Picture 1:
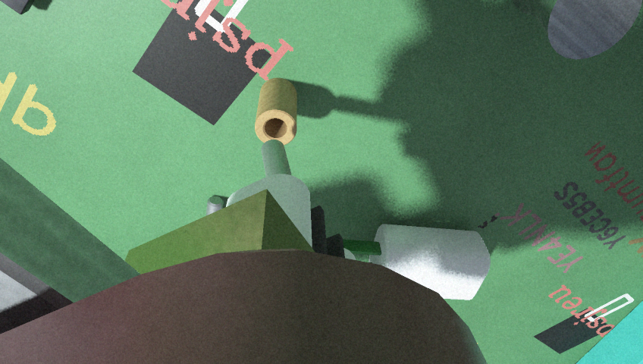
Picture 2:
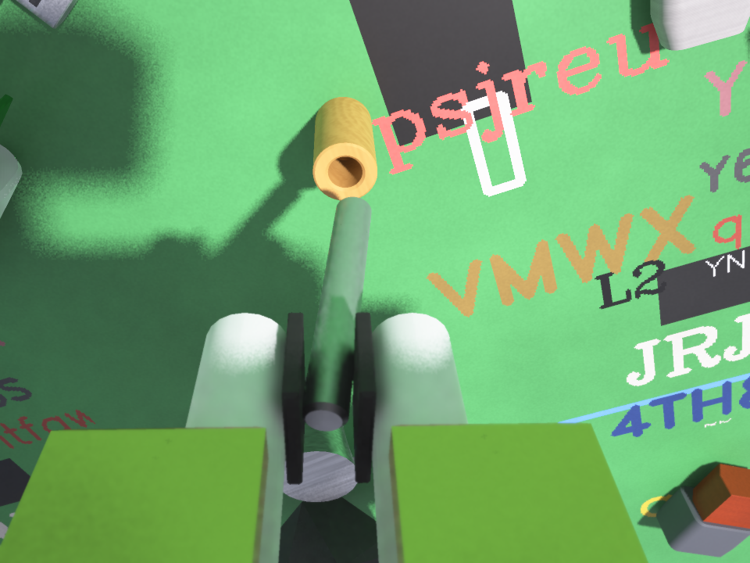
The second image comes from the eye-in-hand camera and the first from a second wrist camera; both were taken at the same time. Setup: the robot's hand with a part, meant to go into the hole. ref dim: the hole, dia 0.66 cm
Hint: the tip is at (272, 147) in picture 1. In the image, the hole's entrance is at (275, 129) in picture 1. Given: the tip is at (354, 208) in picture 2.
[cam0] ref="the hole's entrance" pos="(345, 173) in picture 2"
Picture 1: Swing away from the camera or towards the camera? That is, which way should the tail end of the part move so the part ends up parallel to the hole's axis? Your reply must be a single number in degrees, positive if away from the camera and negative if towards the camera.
-1
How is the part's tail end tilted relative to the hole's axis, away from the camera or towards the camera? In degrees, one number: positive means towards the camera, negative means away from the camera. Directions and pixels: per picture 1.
-1
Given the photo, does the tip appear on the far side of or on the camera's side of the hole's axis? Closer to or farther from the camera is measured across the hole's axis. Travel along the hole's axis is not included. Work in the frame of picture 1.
camera's side
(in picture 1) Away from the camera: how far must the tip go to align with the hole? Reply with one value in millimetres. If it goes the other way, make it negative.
1.3
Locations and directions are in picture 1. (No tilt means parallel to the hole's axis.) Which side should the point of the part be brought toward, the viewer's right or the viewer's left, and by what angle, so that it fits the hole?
The viewer's right, 10°
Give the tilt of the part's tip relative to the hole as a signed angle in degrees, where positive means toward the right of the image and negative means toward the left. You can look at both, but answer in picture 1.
-10°
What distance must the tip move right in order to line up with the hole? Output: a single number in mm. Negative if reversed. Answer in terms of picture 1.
0.5
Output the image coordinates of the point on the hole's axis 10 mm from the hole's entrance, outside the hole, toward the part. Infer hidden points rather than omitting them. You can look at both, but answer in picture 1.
(274, 147)
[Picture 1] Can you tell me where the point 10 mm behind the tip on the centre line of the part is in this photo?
(277, 170)
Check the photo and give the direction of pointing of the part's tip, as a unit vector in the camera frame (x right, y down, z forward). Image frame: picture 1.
[-0.22, -0.63, 0.75]
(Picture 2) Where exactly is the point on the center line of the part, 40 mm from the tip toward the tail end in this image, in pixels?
(327, 396)
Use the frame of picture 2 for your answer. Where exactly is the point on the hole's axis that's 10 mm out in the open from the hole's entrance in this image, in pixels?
(346, 200)
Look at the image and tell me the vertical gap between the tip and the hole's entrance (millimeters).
12.3 mm
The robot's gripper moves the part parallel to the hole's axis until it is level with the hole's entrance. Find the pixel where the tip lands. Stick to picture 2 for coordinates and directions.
(352, 175)
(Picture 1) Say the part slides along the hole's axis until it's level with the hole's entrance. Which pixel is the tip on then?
(274, 125)
